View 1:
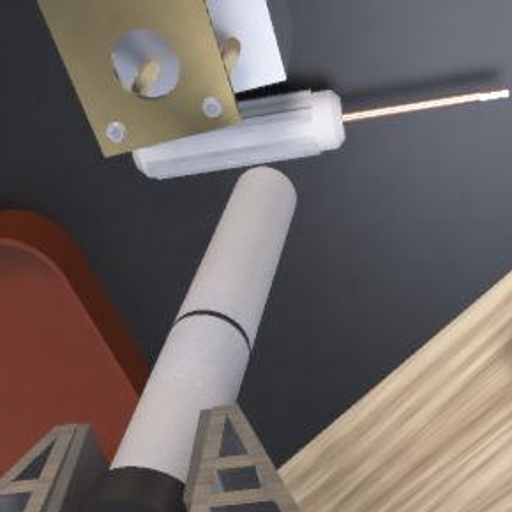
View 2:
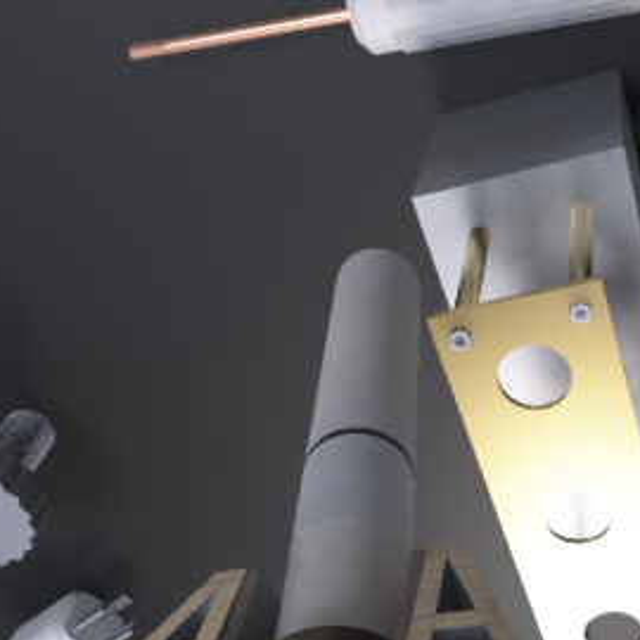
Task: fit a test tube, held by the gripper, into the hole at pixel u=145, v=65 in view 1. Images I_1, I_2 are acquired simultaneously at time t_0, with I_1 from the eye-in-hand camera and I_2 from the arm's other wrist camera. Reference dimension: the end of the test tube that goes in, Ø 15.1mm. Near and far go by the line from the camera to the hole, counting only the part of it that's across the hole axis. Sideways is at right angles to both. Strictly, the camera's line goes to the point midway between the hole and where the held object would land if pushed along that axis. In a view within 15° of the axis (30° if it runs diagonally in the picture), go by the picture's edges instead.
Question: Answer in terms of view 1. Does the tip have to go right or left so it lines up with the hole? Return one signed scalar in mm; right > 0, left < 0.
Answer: -35.6
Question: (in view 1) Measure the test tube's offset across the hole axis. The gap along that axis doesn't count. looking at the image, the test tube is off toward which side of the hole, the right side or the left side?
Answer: the right side
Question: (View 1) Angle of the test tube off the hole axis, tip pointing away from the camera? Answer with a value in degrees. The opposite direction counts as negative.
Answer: -3
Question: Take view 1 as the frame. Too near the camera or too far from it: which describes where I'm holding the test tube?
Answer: Too far from it.
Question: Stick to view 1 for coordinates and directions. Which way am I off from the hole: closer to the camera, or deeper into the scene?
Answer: Deeper into the scene.
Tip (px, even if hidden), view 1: [266, 194]
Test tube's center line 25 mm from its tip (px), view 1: [246, 246]
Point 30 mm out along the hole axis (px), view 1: [119, 111]
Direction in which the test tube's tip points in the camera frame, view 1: [0.12, -0.66, 0.74]
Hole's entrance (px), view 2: [534, 378]
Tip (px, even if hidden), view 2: [379, 285]
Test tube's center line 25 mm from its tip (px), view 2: [372, 350]
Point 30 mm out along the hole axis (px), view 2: [528, 461]
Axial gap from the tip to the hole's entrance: 11.8 mm
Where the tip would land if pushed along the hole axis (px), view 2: [388, 257]
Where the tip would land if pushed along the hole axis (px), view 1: [269, 174]
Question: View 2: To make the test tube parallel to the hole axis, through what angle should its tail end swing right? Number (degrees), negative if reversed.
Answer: -6
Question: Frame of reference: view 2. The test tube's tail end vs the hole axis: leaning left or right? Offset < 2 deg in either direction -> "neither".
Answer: Right
